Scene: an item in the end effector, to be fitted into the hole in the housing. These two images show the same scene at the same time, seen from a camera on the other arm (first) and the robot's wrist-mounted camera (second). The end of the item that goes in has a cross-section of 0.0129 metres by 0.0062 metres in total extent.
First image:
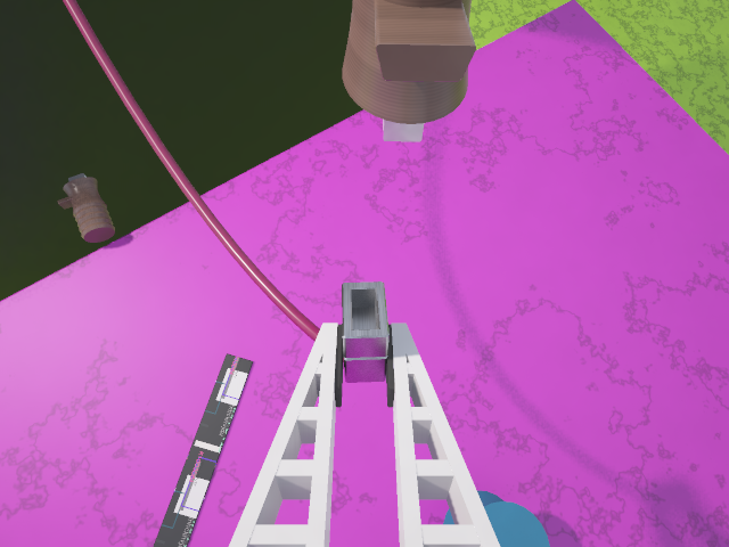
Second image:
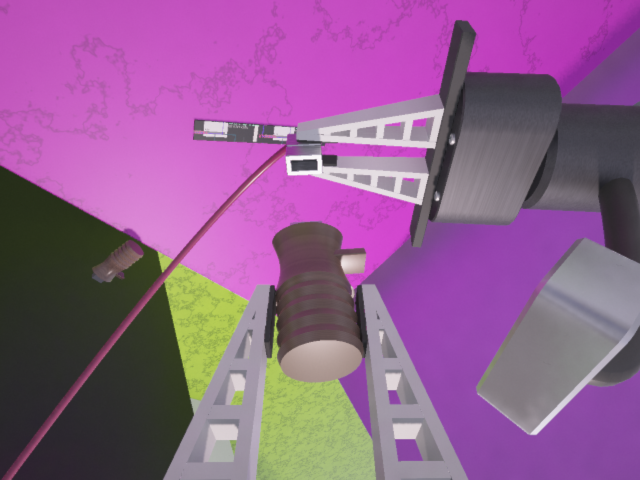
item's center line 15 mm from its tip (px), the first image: (408, 28)
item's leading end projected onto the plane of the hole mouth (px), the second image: (306, 155)
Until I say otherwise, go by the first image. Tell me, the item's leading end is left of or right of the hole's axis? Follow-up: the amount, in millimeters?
right, 6 mm
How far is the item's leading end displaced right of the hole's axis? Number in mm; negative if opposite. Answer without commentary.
6
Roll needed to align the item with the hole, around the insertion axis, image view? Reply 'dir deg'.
ccw 3
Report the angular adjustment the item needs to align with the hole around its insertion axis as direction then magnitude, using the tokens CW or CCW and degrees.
CCW 3
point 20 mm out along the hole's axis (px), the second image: (303, 188)
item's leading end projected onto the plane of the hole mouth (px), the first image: (387, 311)
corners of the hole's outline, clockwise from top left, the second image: (290, 160), (316, 159), (317, 170), (291, 171)
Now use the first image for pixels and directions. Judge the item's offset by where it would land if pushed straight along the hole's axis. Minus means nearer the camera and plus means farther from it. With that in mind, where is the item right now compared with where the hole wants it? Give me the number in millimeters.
-1 mm
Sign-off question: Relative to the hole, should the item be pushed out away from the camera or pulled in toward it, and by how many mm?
Out away from the camera, 1 mm
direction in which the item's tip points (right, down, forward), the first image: [-0.02, 0.61, 0.79]
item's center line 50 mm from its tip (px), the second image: (318, 332)
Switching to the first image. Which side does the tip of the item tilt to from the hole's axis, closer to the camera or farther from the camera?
farther
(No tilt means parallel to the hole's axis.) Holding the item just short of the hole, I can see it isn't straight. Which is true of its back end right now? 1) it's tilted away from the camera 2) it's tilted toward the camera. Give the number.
2
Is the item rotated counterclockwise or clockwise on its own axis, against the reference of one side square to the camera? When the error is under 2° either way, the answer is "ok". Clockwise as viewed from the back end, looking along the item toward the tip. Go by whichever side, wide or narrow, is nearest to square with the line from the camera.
counterclockwise
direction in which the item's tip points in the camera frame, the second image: [-0.10, -0.68, 0.73]
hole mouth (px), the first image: (364, 307)
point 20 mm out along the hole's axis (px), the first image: (364, 253)
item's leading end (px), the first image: (400, 119)
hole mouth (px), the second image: (304, 165)
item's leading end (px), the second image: (306, 227)
